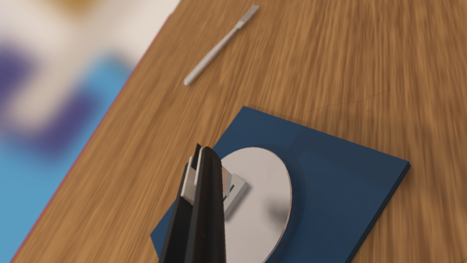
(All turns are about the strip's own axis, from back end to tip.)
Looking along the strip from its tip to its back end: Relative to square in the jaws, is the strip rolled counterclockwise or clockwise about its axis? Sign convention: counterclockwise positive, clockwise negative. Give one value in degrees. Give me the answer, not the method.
+27
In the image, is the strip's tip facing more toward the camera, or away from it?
away
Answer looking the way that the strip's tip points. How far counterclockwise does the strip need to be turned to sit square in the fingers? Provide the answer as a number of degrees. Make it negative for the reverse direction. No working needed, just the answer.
+27
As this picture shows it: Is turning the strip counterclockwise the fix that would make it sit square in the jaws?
yes
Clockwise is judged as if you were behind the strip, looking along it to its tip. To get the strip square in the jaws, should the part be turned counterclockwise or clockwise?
counterclockwise
